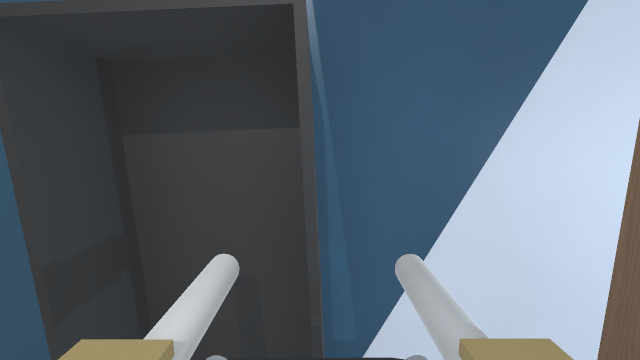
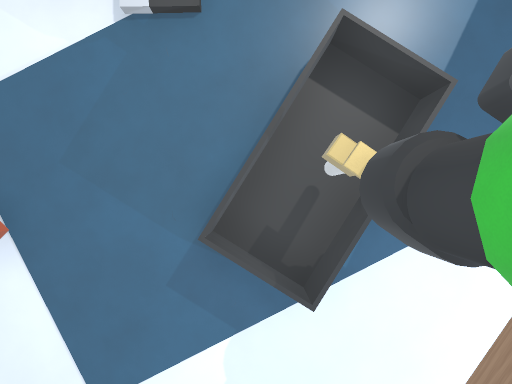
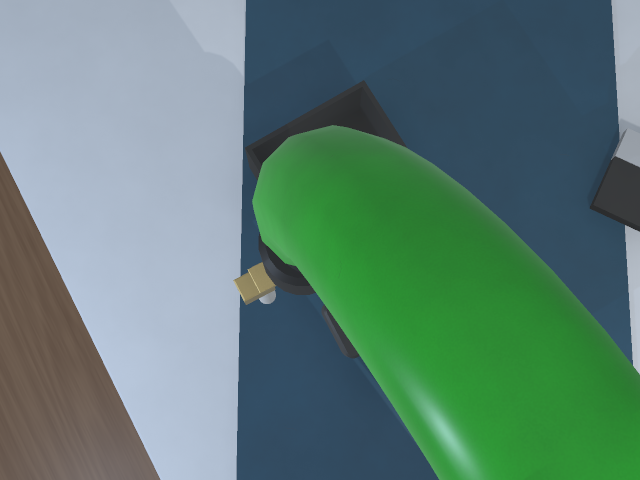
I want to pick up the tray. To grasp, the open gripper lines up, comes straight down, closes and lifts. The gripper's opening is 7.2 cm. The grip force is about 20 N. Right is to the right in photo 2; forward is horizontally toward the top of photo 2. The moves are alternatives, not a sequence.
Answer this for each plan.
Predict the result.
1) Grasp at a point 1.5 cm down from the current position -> It's held firmly, and lifts cleanly.
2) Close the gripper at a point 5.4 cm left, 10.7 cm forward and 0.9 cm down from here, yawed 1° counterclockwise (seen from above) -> It's held firmly, and lifts cleanly.
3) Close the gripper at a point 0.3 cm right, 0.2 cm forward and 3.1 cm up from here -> The fingers miss it, and close on air.
